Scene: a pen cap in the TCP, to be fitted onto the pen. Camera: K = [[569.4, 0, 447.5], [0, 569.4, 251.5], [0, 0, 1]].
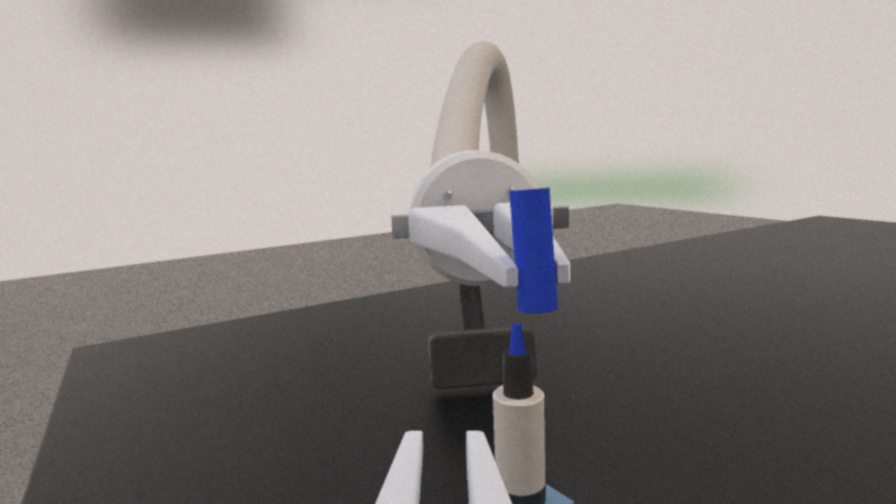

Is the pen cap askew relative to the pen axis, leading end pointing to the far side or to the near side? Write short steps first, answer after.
If it were straight, the pen cap would be seen about 73° from end-on
It's seen about 78° from end-on
Its tail end leans 78 - 73 = 5° to the far side, so its leading end points to the near side
Final answer: Near side

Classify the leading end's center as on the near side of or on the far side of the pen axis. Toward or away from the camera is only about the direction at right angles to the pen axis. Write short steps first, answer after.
Leading end at (538, 309), pen at (516, 324)
Gap along the axis ≈ 4.7 mm
Pushed straight on, it lands at (538, 323)
Its miss has a component of 1.6 px to the far side
Scale that way ≈ 0.98 px/mm
Offset = 1.6 / 0.98 = 1.6 mm
Final answer: Far side

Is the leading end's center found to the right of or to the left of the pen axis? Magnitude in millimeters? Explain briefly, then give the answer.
Leading end at (538, 309), pen at (516, 324)
Gap along the axis ≈ 4.7 mm
Pushed straight on, it lands at (538, 323)
Its miss has a component of 21.7 px right
Scale that way ≈ 3.09 px/mm
Offset = 21.7 / 3.09 = 7.0 mm
Final answer: Right, 7.0 mm

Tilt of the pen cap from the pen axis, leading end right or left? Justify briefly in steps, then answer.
Leading end at (538, 309)
30 mm back along its center line: (531, 217)
If it were straight, that would be at (536, 217)
The difference has a component of 5.1 px left
At about 3.18 px/mm, that's 5.1 / 3.18 = 1.6 mm
Its tail end leans asin(1.6 / 30) = 3° that way, so its leading end points right
Final answer: Right

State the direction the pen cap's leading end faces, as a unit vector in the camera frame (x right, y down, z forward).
[0.09, 0.99, 0.10]

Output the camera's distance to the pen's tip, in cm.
18.9 cm
